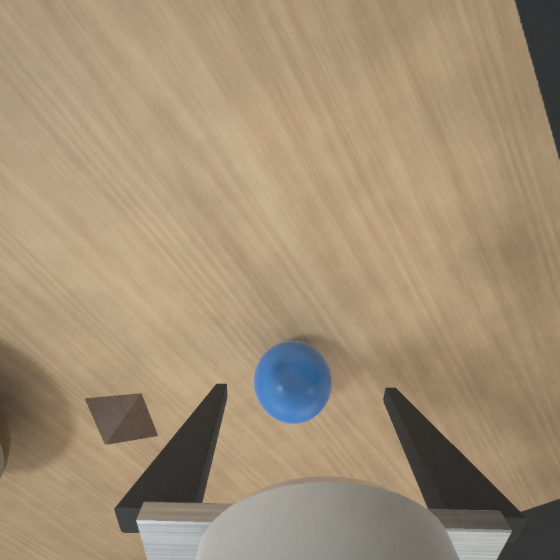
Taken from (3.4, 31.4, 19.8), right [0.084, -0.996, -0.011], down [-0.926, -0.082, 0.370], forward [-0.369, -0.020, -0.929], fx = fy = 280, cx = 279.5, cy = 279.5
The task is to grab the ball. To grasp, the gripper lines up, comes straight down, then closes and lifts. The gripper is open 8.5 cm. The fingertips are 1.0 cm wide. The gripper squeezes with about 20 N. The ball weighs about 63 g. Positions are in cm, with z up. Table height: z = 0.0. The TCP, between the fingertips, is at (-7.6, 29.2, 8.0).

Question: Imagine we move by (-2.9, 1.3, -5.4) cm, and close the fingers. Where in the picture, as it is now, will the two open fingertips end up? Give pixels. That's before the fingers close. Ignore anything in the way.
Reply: (222, 366) and (334, 369)

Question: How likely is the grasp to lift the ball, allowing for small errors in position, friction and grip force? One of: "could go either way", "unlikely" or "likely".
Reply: likely

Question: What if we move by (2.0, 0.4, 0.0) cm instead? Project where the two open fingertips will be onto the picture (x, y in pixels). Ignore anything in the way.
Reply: (219, 358) and (384, 362)

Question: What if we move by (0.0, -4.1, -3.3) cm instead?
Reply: (299, 357) and (429, 360)

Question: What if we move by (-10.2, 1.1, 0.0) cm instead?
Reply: (209, 506) and (334, 509)

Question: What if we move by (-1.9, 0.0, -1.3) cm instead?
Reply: (230, 399) and (370, 402)
